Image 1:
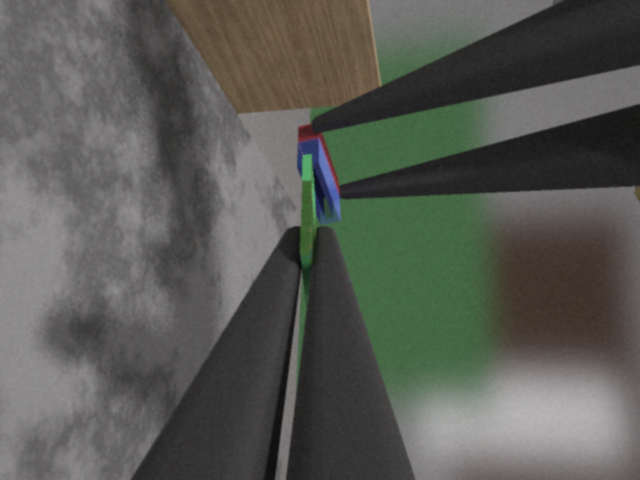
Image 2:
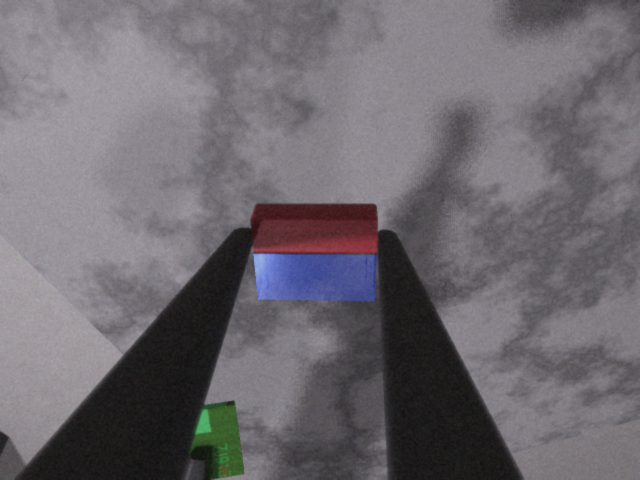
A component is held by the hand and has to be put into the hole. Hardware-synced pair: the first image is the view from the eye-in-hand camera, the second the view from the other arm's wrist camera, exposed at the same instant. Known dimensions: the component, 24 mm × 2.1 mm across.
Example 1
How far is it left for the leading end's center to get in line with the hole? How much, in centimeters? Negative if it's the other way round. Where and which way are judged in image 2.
-3.7
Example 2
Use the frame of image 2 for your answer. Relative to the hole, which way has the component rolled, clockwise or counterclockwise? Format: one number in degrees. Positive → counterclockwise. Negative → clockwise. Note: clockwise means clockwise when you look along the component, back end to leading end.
-13
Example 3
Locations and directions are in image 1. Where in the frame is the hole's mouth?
(319, 195)
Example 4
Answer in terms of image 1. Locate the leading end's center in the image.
(310, 190)
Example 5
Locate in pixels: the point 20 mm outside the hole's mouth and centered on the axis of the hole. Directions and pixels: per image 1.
(320, 237)
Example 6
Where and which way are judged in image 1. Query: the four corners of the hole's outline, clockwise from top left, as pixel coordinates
(304, 170), (314, 168), (333, 218), (324, 220)
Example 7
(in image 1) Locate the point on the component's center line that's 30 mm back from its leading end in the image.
(309, 282)
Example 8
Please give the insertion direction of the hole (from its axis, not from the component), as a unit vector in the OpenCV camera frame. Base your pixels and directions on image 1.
[-0.01, -0.75, 0.66]
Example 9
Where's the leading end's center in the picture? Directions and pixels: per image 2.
(193, 408)
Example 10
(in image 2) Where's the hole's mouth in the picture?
(316, 291)
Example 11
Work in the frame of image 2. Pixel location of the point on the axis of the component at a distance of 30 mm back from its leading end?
(205, 474)
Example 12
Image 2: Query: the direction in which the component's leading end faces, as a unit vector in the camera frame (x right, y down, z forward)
[-0.01, -0.86, -0.51]
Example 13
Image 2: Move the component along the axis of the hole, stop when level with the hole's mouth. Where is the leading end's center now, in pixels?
(172, 307)
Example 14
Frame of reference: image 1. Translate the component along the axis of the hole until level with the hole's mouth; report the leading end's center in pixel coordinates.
(311, 108)
